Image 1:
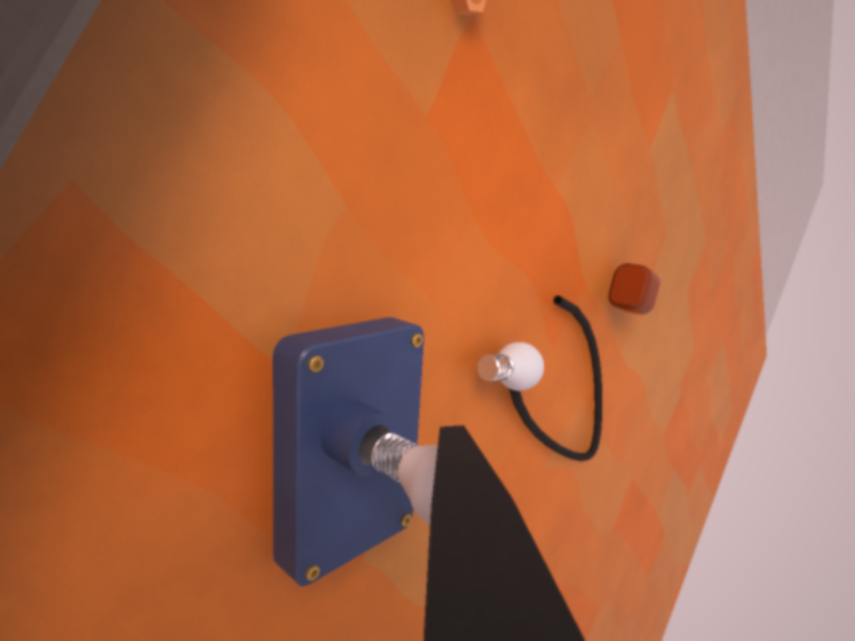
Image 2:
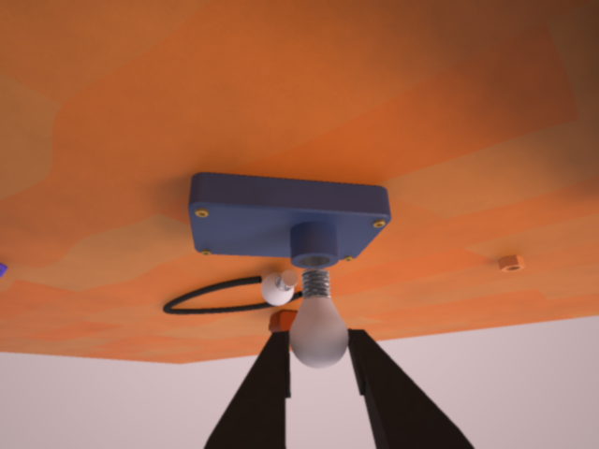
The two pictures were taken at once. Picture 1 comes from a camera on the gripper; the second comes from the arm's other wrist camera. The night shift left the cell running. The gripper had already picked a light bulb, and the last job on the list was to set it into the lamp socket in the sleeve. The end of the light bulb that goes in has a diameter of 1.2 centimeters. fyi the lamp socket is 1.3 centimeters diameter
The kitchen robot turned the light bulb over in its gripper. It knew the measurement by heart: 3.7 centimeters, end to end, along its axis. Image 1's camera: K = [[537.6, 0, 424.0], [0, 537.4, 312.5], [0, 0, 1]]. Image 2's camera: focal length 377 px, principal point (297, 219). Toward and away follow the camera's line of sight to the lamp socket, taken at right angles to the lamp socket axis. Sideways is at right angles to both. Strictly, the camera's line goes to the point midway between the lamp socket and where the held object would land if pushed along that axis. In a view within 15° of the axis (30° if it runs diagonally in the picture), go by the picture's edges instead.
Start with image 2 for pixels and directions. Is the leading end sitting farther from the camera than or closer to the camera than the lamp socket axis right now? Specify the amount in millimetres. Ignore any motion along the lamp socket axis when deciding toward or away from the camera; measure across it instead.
0.3 mm closer
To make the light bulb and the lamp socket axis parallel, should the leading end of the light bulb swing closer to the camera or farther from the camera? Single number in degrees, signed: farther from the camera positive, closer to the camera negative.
0
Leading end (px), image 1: (385, 451)
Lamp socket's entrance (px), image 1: (375, 444)
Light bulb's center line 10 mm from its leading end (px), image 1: (408, 463)
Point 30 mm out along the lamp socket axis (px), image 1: (448, 484)
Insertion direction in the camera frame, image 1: [-0.73, -0.20, 0.66]
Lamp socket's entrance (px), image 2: (314, 261)
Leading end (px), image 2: (315, 272)
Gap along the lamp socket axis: 4.9 mm
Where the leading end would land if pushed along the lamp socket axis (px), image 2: (314, 261)
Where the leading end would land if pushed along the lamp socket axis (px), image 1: (374, 445)
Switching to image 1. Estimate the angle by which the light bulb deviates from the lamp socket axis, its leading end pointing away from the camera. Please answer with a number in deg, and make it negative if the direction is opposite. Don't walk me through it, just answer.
0
